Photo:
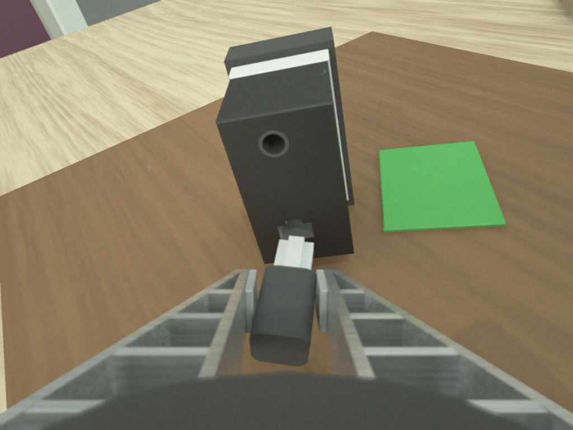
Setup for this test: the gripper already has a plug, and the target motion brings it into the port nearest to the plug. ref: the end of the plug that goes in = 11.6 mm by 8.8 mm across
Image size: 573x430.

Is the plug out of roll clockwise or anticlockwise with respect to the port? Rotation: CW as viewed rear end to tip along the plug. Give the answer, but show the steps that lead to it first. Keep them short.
Across its tip, its midline runs from [279, 245] to [313, 249]
Matched to the port, that would run from [280, 248] to [313, 246]
So it's rolled about 12° clockwise
Answer: Clockwise

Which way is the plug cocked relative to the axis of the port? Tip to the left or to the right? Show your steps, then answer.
Tip at [296, 247]
30 mm back along its center line: [284, 320]
If it were straight, that would be at [295, 321]
The difference has a component of 11.2 px to the left
At about 3.48 px/mm, that's 11.2 / 3.48 = 3.2 mm
Its rear end leans asin(3.2 / 30) = 6° that way, so its tip points to the right
Answer: Right

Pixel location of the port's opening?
[296, 231]

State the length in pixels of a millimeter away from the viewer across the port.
2.1

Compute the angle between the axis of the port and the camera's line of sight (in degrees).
43

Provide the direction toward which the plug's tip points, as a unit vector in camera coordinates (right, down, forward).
[0.14, -0.64, 0.75]

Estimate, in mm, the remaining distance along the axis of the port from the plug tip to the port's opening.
8.0 mm

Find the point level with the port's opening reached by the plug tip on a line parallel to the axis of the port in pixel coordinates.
[296, 231]

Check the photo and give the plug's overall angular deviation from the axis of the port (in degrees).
6
